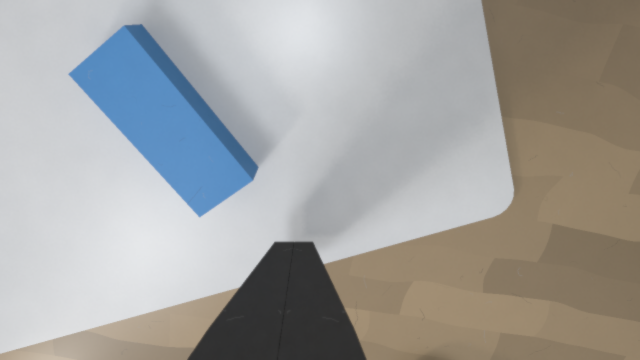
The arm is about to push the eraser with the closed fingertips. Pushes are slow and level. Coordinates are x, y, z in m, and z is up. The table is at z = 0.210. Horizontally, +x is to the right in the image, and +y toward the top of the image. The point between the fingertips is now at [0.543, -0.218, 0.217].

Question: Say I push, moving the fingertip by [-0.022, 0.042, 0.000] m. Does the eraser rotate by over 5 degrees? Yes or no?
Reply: Yes

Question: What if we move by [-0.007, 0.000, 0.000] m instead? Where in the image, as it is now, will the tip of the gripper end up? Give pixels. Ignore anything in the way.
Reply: [276, 254]
